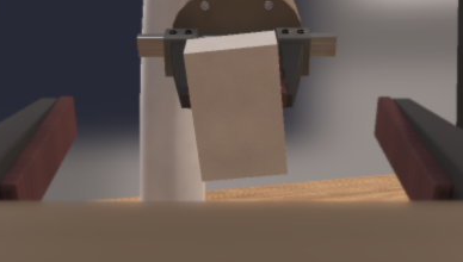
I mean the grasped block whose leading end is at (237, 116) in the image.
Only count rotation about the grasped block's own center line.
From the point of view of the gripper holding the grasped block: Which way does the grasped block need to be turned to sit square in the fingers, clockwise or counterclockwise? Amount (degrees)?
Counterclockwise, 6°
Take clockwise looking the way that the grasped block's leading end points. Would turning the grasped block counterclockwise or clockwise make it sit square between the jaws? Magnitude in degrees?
Counterclockwise, 6°
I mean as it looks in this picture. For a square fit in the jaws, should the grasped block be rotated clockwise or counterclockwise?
Clockwise
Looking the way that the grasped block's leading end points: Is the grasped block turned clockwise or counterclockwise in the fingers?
Clockwise
